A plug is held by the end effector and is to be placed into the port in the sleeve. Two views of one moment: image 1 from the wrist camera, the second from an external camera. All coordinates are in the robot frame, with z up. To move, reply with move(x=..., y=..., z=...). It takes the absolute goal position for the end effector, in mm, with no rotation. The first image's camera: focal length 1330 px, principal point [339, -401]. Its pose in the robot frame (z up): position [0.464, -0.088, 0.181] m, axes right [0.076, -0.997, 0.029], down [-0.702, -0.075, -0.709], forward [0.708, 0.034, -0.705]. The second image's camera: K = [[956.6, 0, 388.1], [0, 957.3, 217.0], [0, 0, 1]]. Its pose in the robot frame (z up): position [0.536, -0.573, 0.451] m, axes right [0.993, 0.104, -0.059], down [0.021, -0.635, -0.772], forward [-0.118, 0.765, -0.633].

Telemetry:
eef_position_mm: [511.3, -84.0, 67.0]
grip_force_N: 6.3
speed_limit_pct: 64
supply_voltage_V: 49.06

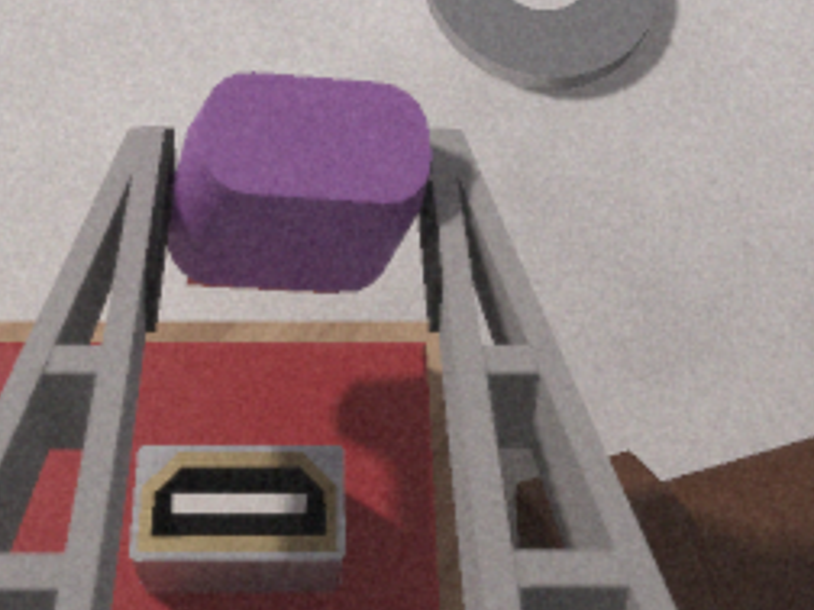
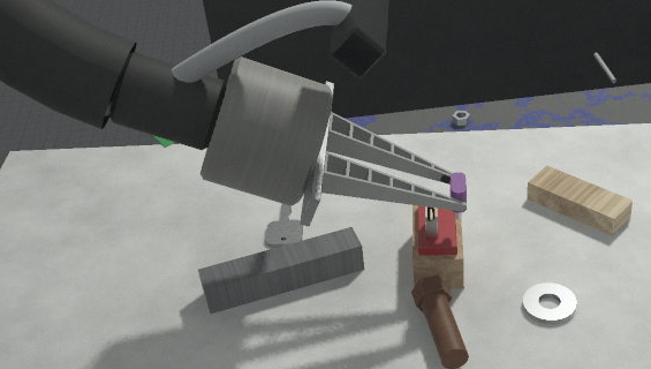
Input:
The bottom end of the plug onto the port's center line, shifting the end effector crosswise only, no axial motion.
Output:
move(x=493.4, y=-84.1, z=67.0)

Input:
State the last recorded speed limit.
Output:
64%
